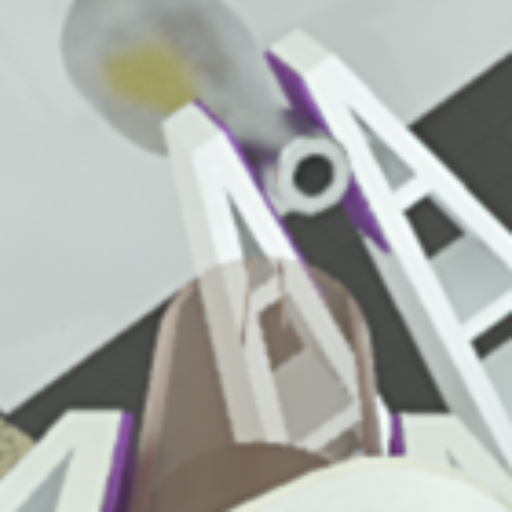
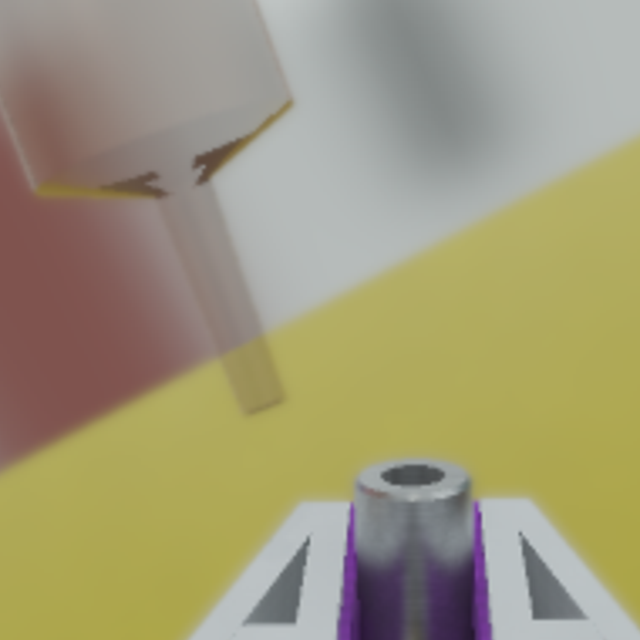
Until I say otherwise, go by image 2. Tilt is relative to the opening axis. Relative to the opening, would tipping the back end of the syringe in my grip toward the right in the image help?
Yes
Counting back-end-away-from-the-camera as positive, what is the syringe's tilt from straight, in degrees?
11 degrees
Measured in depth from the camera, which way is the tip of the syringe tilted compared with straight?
Toward the camera
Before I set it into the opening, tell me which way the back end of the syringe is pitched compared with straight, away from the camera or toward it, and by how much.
Away from the camera by 11°
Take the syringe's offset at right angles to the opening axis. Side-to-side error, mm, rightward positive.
-11 mm
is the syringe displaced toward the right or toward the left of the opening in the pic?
toward the left
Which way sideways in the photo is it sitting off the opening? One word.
left
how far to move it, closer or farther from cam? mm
farther, 2 mm
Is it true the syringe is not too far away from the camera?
Yes
